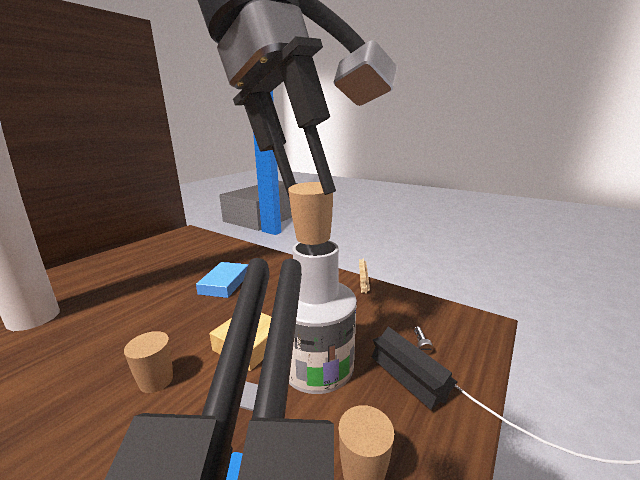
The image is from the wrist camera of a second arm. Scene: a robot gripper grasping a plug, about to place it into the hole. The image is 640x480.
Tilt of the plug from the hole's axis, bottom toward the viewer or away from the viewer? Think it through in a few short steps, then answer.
If it were straight, the plug would be seen about 69° from end-on
It's seen about 65° from end-on
Its top leans 69 - 65 = 4° toward the viewer, so its bottom points away from the viewer
Answer: away
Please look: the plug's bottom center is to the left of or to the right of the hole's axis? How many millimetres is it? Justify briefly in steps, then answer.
Bottom at (313, 237), hole at (315, 247)
Gap along the axis ≈ 7.7 mm
Pushed straight in, it lands at (313, 245)
Its miss has a component of 2.1 px to the left
Scale that way ≈ 1.2 px/mm
Offset = 2.1 / 1.2 = 1.8 mm
Answer: left, 1.8 mm
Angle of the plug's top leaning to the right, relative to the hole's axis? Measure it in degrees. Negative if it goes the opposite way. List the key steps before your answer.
Bottom at (313, 237)
30 mm back along its center line: (311, 202)
If it were straight, that would be at (312, 201)
The difference has a component of 1.2 px to the left
At about 1.27 px/mm, that's 1.2 / 1.27 = 0.9 mm
Its top leans asin(0.9 / 30) = 2° that way, so its bottom points to the right
Answer: -2
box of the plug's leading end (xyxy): [296, 230, 330, 244]
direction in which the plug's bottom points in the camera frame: [0.04, 0.90, 0.43]
